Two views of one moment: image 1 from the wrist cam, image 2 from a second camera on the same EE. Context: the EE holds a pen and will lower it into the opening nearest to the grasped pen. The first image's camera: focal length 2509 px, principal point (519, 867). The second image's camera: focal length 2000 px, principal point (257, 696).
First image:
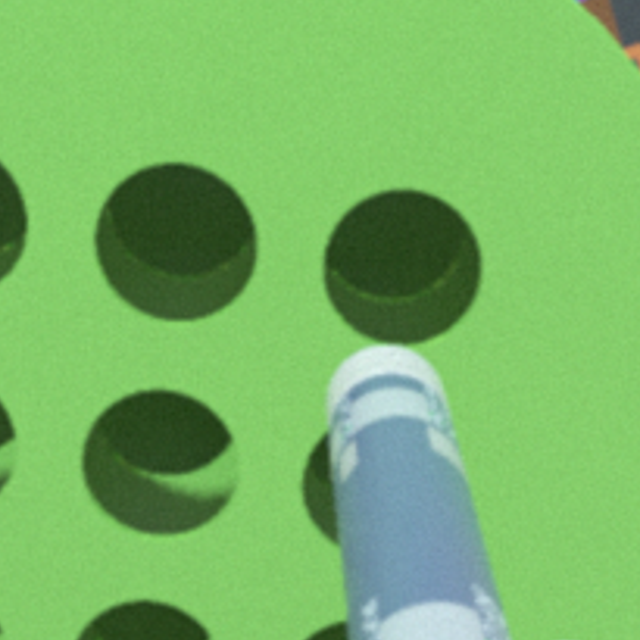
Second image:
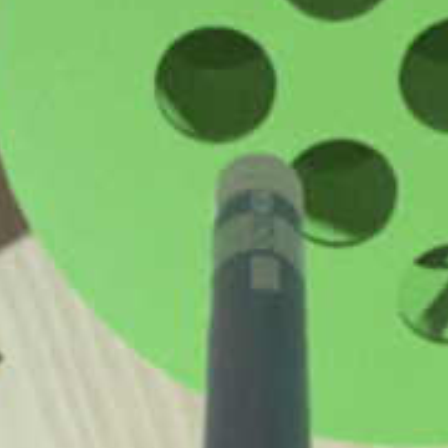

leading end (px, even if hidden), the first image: (385, 402)
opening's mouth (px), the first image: (403, 270)
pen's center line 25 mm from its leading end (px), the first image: (399, 478)
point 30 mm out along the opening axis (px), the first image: (420, 337)
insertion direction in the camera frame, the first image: [-0.09, -0.42, 0.90]
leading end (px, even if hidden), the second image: (257, 191)
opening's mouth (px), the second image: (215, 86)
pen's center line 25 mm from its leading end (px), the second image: (257, 292)
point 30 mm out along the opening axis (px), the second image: (211, 185)
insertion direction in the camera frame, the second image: [0.00, -0.64, 0.76]
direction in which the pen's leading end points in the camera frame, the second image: [0.00, -0.64, 0.76]
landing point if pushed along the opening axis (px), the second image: (257, 73)
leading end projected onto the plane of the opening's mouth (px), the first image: (369, 316)
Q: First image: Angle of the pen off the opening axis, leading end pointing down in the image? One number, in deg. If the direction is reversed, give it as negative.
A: 0.0
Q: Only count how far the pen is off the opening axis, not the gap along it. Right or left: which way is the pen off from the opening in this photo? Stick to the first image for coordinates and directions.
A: It's off to the left.
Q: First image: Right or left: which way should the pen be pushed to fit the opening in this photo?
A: It should be pushed to the right.
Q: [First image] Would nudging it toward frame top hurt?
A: No
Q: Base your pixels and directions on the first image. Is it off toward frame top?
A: No
